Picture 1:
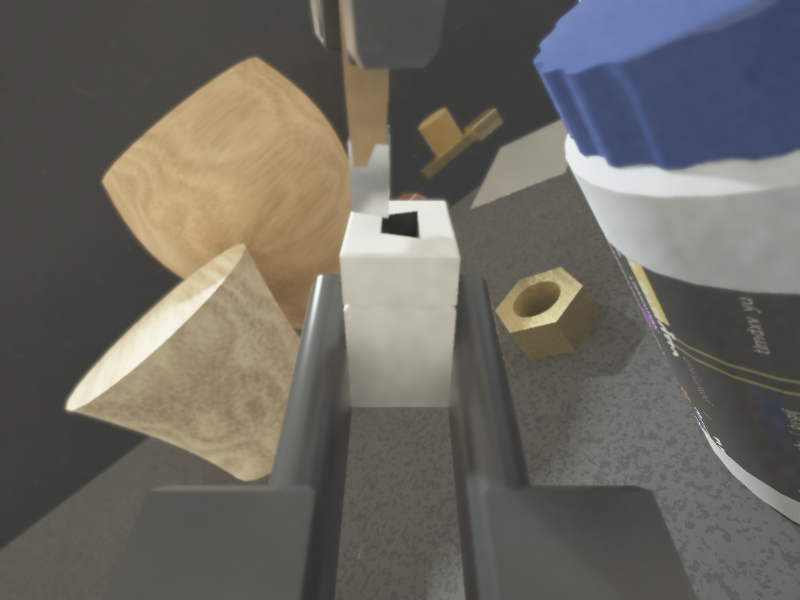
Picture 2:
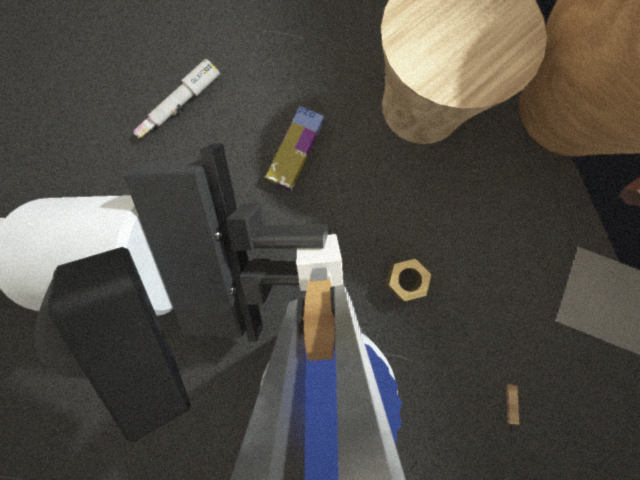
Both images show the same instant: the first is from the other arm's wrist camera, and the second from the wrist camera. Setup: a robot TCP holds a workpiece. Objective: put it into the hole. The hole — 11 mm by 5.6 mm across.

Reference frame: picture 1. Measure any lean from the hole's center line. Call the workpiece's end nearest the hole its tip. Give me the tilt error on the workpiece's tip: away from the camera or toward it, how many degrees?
Away from the camera, 3°

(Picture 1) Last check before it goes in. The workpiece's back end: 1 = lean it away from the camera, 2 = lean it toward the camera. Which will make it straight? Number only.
1

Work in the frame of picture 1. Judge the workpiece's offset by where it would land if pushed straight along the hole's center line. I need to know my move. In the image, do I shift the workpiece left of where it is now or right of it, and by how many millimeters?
Right of it, 4.1 mm

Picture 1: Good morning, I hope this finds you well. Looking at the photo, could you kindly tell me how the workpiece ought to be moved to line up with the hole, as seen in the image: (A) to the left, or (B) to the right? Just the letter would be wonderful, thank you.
B
